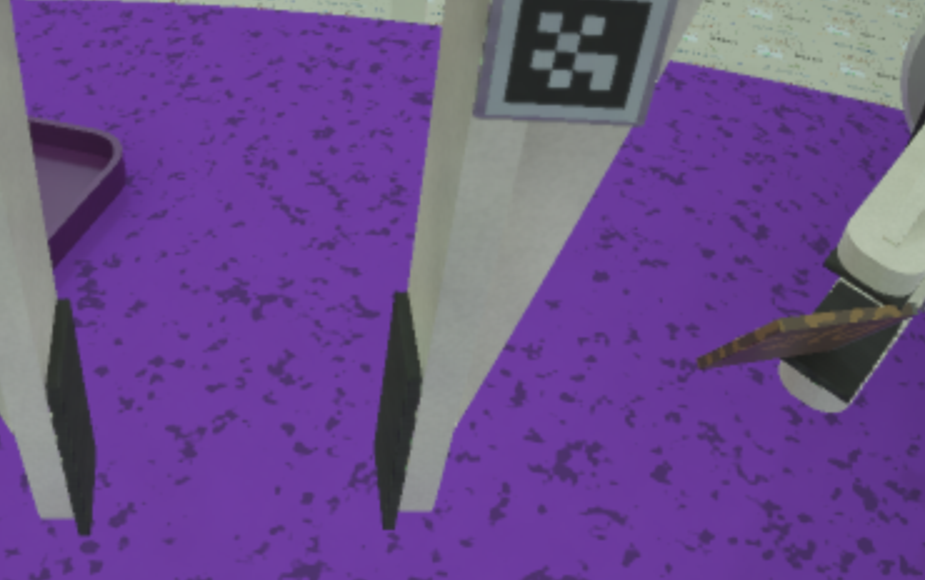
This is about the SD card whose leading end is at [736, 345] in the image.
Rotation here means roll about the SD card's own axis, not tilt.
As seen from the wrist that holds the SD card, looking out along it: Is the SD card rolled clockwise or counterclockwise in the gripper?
Counterclockwise
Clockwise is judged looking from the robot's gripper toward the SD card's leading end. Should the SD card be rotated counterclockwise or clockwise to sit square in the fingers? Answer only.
Clockwise
